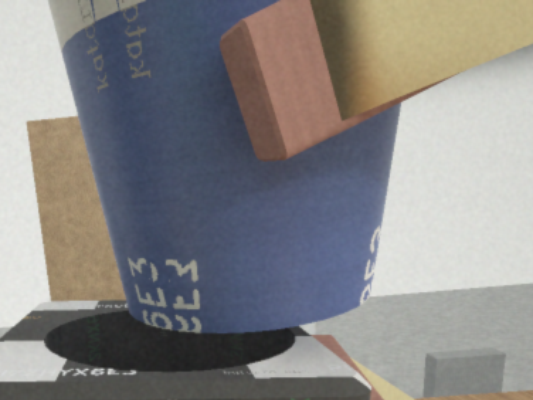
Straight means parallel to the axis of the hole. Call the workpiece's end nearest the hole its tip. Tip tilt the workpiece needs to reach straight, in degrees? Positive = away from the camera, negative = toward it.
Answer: -5.3°
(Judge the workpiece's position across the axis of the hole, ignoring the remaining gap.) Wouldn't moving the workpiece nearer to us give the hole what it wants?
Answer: Yes
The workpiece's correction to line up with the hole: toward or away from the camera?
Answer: Toward
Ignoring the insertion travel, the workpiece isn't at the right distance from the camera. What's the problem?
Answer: It's too far from the camera.
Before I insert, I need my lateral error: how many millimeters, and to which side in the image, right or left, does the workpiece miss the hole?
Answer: 15.6 mm, right
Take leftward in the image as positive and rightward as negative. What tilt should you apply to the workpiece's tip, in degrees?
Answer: 5.3°
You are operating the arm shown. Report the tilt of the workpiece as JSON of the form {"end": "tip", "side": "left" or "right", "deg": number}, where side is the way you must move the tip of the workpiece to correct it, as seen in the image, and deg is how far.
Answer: {"end": "tip", "side": "left", "deg": 5.3}
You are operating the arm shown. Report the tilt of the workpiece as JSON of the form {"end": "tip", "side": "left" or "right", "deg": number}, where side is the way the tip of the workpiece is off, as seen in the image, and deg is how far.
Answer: {"end": "tip", "side": "right", "deg": 5.3}
